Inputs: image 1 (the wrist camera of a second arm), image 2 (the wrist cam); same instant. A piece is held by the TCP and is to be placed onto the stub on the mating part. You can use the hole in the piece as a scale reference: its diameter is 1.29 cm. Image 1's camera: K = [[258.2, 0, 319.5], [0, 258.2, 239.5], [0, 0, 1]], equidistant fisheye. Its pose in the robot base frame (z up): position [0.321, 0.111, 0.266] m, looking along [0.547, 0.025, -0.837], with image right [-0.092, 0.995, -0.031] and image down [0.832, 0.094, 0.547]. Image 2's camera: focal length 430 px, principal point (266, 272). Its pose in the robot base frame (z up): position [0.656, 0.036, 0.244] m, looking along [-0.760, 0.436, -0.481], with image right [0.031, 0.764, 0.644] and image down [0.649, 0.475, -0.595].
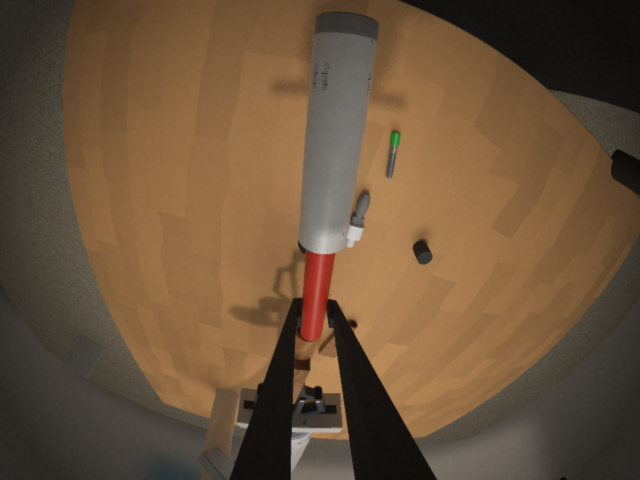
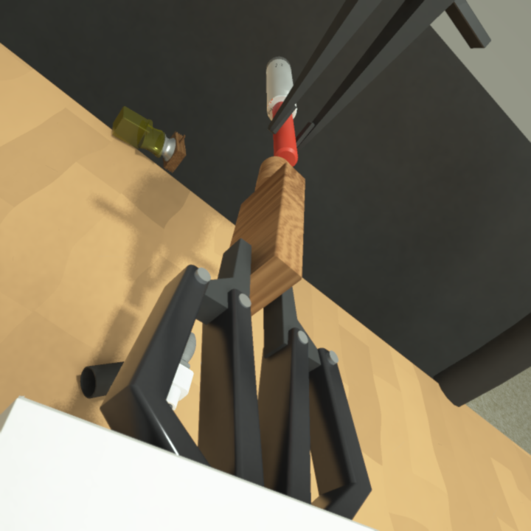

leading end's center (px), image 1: (307, 330)
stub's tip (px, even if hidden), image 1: (311, 333)
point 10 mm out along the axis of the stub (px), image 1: (309, 342)
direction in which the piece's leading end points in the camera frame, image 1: [0.22, -0.80, -0.57]
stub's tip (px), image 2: (286, 159)
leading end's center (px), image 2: (275, 171)
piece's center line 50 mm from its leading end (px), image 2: (267, 219)
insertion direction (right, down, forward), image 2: [-0.01, -0.67, 0.74]
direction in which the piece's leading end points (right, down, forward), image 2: [0.09, -0.60, 0.79]
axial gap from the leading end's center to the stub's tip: 6.4 mm
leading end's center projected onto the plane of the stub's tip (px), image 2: (275, 165)
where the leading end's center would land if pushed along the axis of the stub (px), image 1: (308, 324)
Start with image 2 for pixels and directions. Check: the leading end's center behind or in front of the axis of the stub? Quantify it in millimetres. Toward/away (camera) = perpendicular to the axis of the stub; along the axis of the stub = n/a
behind, 3.1 mm
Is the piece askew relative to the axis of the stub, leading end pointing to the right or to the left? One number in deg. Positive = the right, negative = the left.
4.9
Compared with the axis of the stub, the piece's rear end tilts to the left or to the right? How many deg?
left, 4.9°
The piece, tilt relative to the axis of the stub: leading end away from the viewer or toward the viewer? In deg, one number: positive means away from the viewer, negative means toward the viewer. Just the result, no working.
5.3
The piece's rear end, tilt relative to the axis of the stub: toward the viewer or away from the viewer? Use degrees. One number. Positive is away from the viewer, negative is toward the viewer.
-5.3
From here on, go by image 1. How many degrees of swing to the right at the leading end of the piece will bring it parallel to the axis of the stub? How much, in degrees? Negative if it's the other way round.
-7.2
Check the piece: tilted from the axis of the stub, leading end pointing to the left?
no
